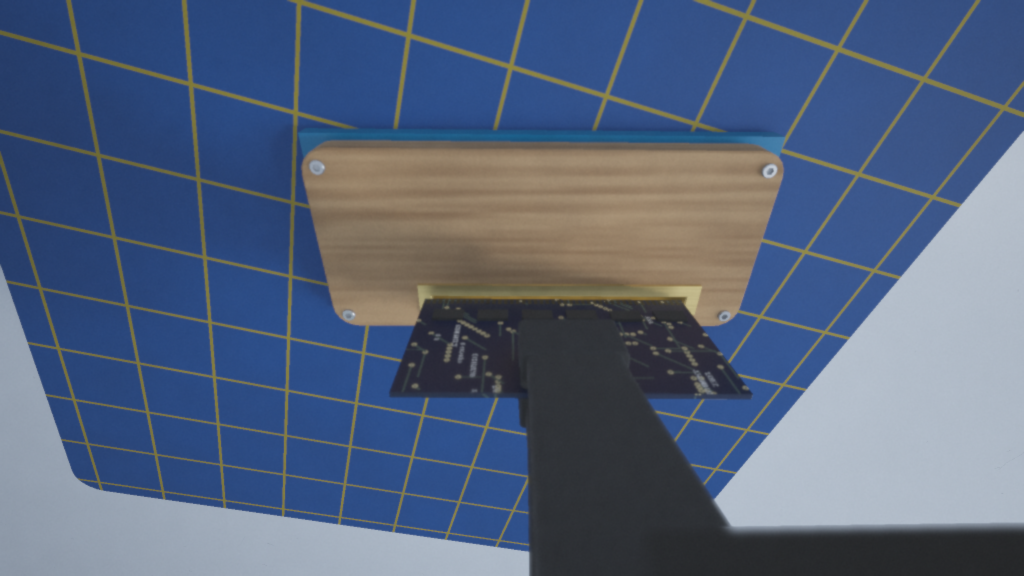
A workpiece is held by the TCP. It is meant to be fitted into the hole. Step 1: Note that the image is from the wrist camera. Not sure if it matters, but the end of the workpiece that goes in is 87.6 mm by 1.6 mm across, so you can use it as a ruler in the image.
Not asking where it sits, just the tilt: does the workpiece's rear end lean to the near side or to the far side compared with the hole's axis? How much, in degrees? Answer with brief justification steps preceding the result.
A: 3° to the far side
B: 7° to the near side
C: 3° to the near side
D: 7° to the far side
If it were straight, the workpiece would be seen about 34° from end-on
It's seen about 27° from end-on
Its rear end leans 34 - 27 = 7° to the near side, so its leading end points to the far side
So: B
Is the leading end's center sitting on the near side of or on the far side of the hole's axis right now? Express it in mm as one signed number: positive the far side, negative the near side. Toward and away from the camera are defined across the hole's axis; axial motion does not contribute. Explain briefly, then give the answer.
Leading end at (553, 301), hole at (559, 300)
Gap along the axis ≈ 2.8 mm
Pushed straight in, it lands at (552, 296)
Its miss has a component of 5.0 px to the near side
Scale that way ≈ 2.39 px/mm
Offset = 5.0 / 2.39 = 2.1 mm
So: -2.1
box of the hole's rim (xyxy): [434, 296, 683, 304]
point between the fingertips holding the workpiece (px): (564, 355)
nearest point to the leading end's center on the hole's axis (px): (560, 304)
